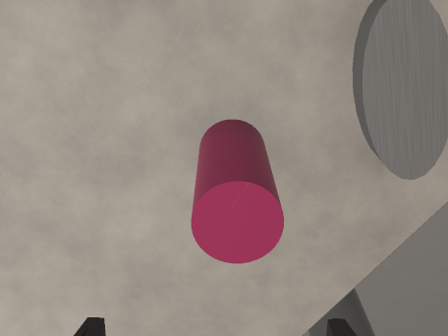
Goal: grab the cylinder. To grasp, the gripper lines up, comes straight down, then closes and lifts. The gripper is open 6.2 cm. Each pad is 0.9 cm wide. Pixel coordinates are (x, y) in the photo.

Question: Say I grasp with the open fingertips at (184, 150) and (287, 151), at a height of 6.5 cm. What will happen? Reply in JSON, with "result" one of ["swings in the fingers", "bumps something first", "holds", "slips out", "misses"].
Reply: {"result": "slips out"}
